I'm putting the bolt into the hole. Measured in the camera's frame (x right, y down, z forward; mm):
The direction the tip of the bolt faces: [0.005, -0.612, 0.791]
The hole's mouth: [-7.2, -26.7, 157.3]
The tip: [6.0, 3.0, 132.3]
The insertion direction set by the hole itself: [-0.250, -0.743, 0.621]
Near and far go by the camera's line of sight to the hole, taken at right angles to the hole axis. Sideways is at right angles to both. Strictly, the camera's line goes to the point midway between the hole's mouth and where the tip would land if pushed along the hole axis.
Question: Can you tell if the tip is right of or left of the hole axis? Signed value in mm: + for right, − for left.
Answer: 3.0
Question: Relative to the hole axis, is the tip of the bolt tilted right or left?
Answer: right
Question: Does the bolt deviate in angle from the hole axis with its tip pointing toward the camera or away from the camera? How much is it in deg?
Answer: away, 16 deg
